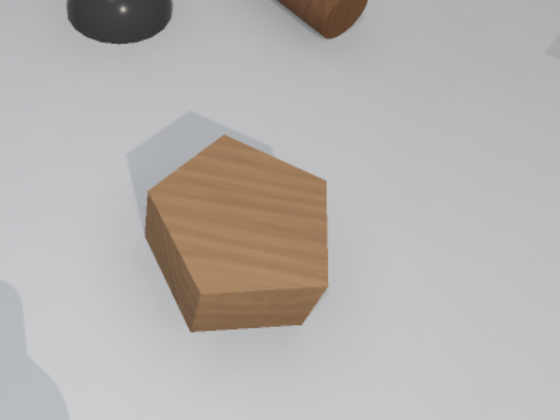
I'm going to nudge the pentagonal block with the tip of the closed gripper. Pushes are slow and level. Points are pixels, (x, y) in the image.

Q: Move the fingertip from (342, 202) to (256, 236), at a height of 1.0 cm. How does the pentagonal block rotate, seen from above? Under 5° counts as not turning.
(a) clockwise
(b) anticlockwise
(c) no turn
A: c
